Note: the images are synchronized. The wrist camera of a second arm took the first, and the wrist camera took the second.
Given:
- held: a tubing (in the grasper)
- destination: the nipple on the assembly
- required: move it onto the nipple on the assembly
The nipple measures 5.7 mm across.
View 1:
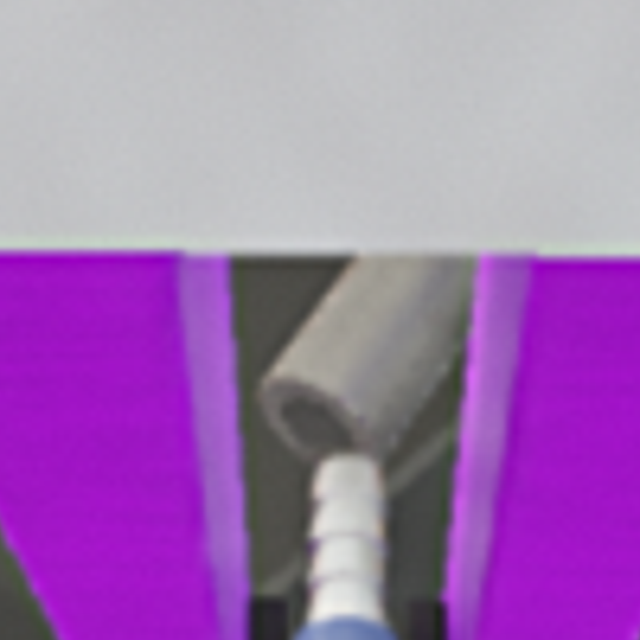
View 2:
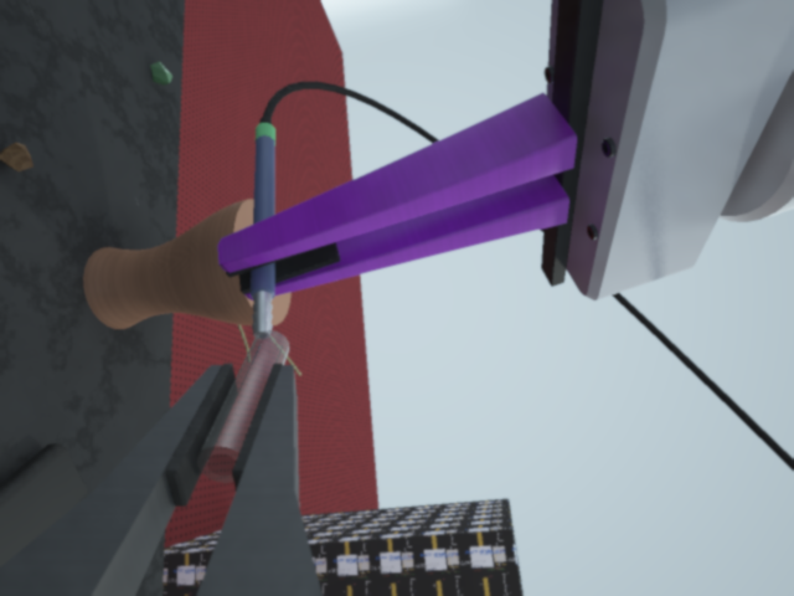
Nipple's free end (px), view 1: [349, 474]
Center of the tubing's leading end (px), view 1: [318, 429]
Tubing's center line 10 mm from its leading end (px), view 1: [389, 330]
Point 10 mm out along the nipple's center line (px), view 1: [351, 358]
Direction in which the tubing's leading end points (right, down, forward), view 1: [-0.52, 0.78, -0.36]
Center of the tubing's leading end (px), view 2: [271, 345]
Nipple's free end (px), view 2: [261, 335]
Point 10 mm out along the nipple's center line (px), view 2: [261, 367]
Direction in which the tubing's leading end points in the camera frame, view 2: [0.00, -0.45, 0.89]
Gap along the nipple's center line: 2.4 mm
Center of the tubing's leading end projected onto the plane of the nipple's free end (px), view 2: [271, 337]
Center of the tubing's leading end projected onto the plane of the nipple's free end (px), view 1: [317, 457]
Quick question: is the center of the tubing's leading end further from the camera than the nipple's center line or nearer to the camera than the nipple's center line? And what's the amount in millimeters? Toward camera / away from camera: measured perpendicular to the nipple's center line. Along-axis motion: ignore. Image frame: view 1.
Nearer, 2.0 mm
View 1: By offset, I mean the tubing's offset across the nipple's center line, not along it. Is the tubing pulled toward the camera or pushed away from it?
pulled
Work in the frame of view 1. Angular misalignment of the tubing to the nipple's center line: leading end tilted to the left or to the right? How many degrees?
Left, 29.6 degrees
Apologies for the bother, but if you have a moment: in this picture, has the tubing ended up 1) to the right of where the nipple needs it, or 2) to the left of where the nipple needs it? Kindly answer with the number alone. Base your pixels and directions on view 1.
2
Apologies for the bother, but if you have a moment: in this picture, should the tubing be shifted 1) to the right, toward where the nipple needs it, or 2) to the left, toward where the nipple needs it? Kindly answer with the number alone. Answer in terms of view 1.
1
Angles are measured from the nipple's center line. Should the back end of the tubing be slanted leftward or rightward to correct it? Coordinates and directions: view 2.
It should be slanted rightward.
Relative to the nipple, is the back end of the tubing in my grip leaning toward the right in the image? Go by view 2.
No
